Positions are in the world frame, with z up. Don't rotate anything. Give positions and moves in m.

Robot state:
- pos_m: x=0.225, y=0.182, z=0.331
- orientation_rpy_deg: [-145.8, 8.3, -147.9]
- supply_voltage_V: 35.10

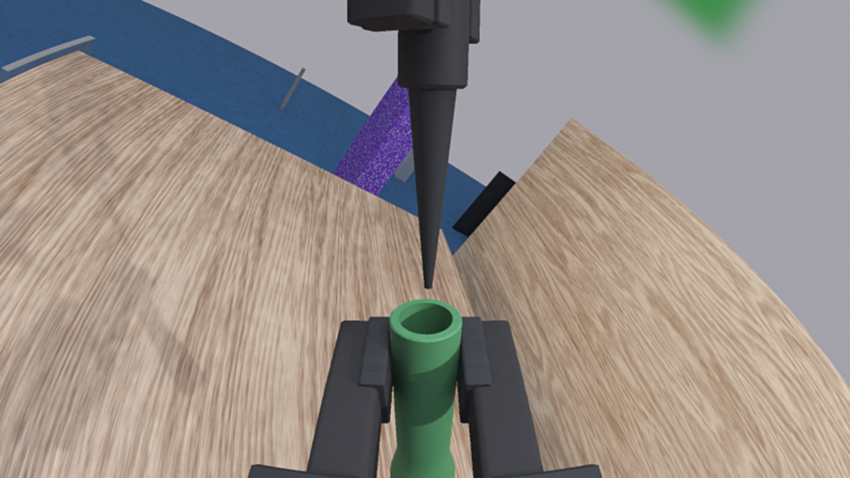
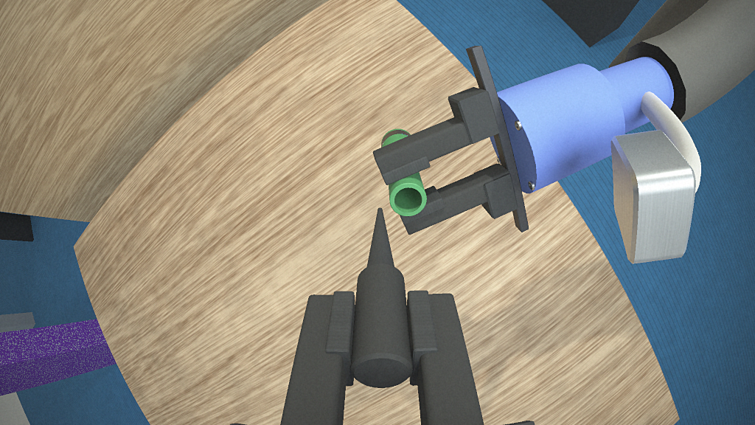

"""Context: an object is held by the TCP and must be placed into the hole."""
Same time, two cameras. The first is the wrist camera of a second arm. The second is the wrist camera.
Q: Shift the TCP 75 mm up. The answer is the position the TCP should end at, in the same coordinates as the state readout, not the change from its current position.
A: x=0.225, y=0.182, z=0.406

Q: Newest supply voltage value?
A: 35.10 V
